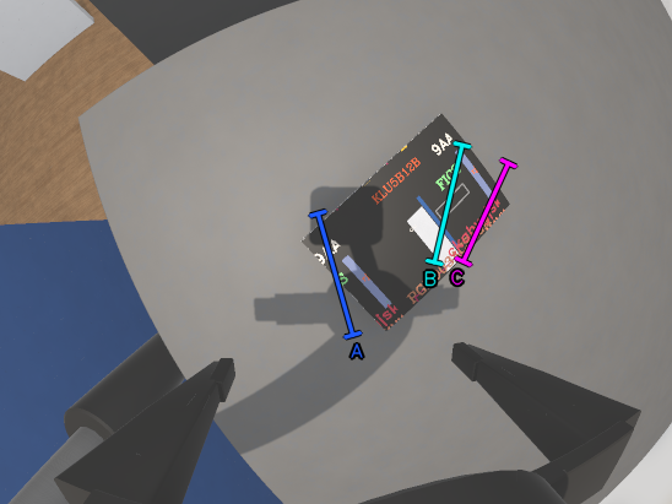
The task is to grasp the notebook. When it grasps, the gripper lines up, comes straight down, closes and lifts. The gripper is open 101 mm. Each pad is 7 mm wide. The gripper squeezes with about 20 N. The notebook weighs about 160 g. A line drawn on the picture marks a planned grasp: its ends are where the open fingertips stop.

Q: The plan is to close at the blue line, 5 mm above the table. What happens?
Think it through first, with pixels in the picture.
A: Open fingertips: [317, 213] and [352, 335]
Way in: clear.
The fingers overlap it by 8 mm from their tips.
They meet a corner or a slope.
That's too steep for friction to hold.
Answer: It slips out as the fingers close.
